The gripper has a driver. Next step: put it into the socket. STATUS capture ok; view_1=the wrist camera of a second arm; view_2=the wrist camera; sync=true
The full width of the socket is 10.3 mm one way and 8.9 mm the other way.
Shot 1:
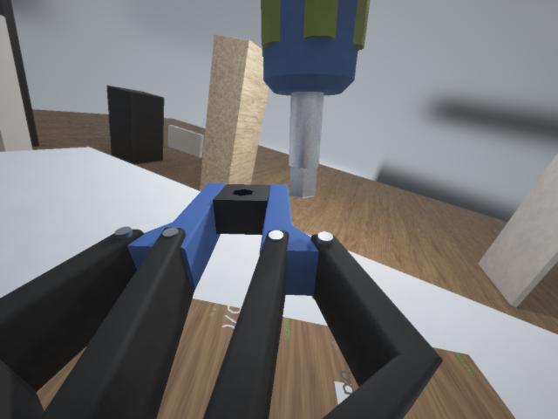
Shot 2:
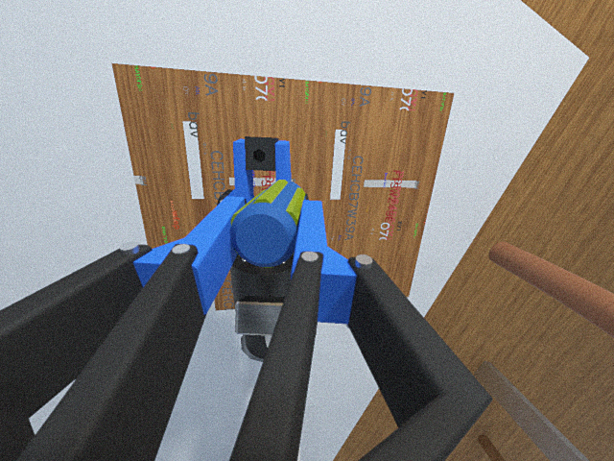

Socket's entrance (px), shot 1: (242, 192)
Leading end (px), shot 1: (302, 194)
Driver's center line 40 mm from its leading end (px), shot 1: (309, 57)
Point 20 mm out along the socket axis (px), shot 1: (240, 147)
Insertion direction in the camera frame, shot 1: [-0.01, 0.93, 0.38]
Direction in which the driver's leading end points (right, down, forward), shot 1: [-0.01, 0.93, 0.38]
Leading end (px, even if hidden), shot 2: (291, 191)
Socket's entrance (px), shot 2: (259, 155)
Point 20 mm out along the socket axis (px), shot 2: (252, 157)
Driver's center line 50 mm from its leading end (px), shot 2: (281, 207)
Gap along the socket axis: 7.6 mm
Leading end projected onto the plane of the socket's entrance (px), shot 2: (292, 189)
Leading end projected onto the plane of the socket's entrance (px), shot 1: (301, 214)
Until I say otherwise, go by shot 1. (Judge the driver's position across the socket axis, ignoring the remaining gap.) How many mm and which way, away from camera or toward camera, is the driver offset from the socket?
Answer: 26.0 mm toward the camera.
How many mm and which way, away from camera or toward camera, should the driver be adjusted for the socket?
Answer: 26.0 mm away from the camera.
